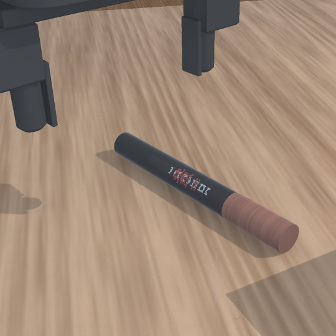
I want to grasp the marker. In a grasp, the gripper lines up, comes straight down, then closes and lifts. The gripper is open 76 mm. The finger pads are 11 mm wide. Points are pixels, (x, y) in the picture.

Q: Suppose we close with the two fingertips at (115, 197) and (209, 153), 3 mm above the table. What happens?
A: It's held firmly, and lifts cleanly.
